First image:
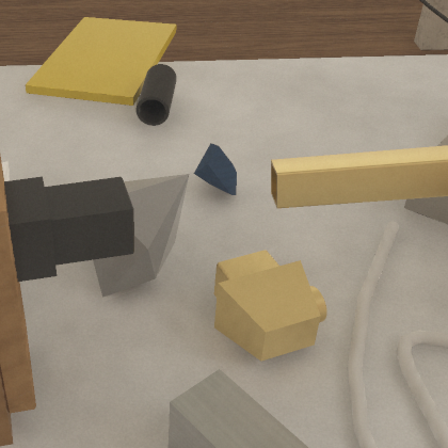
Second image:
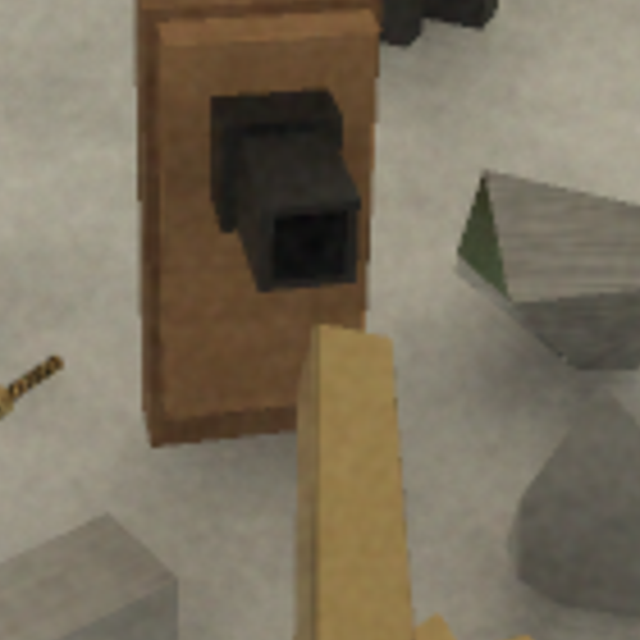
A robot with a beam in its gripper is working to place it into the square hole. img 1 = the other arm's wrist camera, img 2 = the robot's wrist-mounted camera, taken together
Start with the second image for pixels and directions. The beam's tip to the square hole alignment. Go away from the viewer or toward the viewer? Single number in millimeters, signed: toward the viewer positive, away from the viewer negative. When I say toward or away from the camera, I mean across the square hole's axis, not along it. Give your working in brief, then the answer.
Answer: The second image: tip at (345, 364), square hole at (309, 246)
The first image: tip at (274, 183), square hole at (128, 214)
Let g be the gap along the axis, d the offset away from the second image's camera, and s the offset to the right in the second image
s ≈ -1.3 mm
In the second image it looks 15.3 mm out along the axis: 0.56 g + 0.83 d = 15.3
In the first image it looks 38.4 mm out along the axis: 0.99 g - 0.13 d - 0.08 s = 38.4
Solving: g = 37.8 mm, d = -7.0 mm
=> -7.0

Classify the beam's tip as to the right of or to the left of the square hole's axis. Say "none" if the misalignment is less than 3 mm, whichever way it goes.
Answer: none

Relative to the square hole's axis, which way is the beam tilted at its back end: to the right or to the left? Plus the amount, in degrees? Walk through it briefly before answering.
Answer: Tip at (345, 364)
30 mm back along its center line: (349, 507)
If it were straight, that would be at (405, 521)
The difference has a component of 47.3 px to the left
At about 9.15 px/mm, that's 47.3 / 9.15 = 5.2 mm
Its back end leans asin(5.2 / 30) = 10° that way, so its tip points to the right
=> left, 10 degrees

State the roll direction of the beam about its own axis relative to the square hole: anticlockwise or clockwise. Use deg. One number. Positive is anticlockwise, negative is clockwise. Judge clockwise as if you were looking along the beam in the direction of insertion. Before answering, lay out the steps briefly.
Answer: Across its tip, its midline runs from (305, 357) to (384, 372)
Matched to the square hole, that would run from (304, 364) to (385, 365)
So it's rolled about 12° clockwise
=> -12

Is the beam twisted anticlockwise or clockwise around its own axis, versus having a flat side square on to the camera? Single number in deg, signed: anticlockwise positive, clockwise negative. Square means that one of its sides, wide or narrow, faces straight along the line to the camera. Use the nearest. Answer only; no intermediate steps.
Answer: -14

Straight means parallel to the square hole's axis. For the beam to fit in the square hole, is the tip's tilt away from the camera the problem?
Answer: Yes

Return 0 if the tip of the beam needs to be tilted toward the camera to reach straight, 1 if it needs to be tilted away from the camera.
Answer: 0
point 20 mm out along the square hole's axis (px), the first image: (202, 204)
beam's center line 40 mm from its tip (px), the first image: (436, 171)
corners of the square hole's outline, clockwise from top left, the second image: (273, 217), (347, 211), (344, 274), (272, 281)
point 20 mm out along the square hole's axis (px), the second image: (340, 323)
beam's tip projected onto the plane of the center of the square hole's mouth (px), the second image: (286, 211)
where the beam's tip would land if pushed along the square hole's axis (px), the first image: (131, 203)

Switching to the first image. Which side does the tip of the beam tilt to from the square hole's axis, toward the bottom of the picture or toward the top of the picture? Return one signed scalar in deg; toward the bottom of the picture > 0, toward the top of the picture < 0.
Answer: -4

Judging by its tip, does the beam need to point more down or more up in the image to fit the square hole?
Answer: down
